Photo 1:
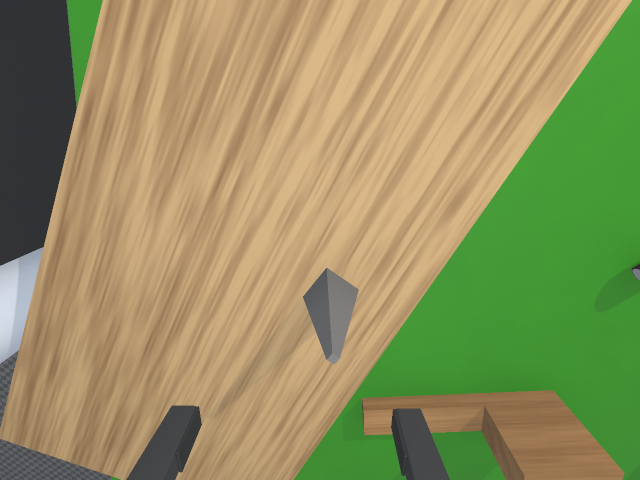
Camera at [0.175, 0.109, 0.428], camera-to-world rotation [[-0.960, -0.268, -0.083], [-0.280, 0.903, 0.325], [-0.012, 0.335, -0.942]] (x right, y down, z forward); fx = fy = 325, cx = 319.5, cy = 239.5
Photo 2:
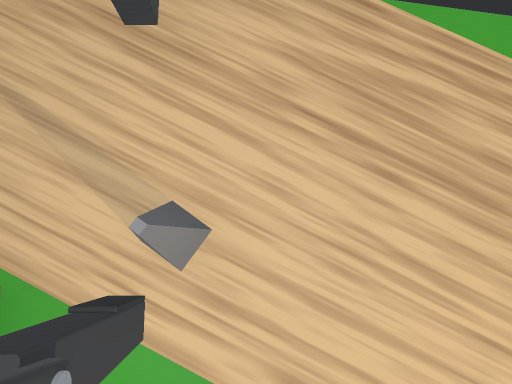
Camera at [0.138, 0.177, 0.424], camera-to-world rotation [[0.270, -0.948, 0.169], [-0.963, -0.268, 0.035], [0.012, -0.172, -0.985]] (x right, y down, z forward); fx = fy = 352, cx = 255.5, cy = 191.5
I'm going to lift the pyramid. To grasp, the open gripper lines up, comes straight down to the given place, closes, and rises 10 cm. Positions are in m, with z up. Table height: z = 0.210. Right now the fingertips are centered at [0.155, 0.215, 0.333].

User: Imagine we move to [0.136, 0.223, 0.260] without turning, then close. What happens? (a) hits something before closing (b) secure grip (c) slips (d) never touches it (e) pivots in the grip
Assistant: b

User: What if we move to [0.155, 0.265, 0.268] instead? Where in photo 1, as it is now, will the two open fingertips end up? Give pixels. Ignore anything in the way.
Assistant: [225, 386] and [343, 387]

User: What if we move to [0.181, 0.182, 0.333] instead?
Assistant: [140, 329] and [353, 332]

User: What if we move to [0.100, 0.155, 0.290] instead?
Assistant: [369, 271] and [528, 272]

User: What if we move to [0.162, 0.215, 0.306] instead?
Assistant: [205, 362] and [365, 364]
